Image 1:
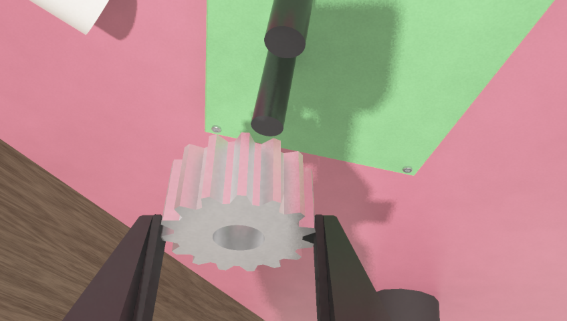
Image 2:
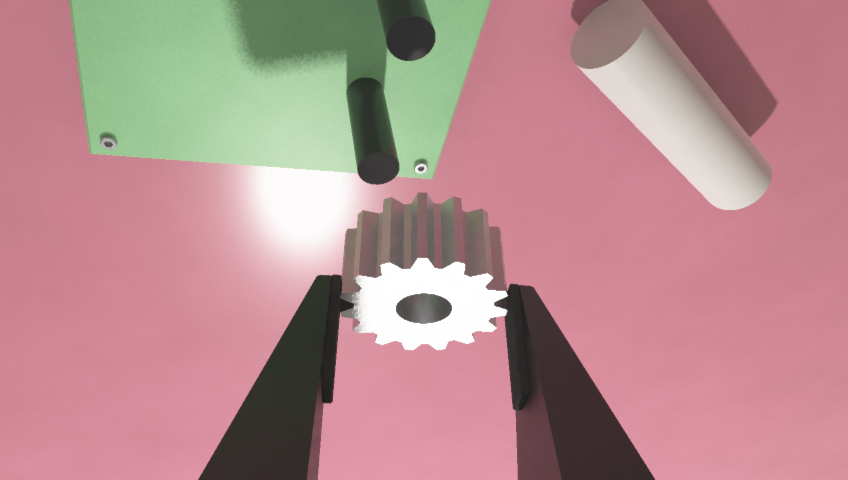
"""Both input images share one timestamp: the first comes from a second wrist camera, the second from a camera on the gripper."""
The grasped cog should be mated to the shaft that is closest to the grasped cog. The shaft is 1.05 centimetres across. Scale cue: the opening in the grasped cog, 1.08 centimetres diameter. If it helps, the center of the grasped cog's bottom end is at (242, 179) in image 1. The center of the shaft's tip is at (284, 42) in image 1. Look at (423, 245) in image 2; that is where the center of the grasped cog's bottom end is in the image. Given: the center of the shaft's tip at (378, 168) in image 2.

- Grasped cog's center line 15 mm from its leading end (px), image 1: (238, 238)
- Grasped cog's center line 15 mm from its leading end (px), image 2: (423, 308)
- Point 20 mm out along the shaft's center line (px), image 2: (389, 227)
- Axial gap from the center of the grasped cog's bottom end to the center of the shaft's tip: 35 mm
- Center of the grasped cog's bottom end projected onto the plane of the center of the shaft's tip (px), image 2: (399, 137)
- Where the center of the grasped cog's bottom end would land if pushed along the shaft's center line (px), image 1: (267, 68)
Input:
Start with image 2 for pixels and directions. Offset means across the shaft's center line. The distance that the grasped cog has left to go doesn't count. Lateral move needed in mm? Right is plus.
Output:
-6 mm
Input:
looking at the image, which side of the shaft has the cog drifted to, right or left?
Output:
right
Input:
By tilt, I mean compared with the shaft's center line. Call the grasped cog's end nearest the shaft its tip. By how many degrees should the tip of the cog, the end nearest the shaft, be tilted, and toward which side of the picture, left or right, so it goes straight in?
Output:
9° to the left
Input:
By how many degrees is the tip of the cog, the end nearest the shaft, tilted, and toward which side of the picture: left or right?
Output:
9° to the right
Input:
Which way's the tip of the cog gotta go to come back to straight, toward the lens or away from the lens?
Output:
Away
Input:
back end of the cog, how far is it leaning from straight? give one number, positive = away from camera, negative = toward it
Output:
+3°
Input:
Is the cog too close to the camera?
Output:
Yes.
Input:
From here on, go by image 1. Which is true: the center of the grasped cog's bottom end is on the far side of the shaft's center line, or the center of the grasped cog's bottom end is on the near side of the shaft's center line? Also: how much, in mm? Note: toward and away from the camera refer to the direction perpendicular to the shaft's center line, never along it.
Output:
Far side, 10 mm
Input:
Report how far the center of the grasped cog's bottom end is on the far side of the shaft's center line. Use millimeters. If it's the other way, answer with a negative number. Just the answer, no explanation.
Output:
+10
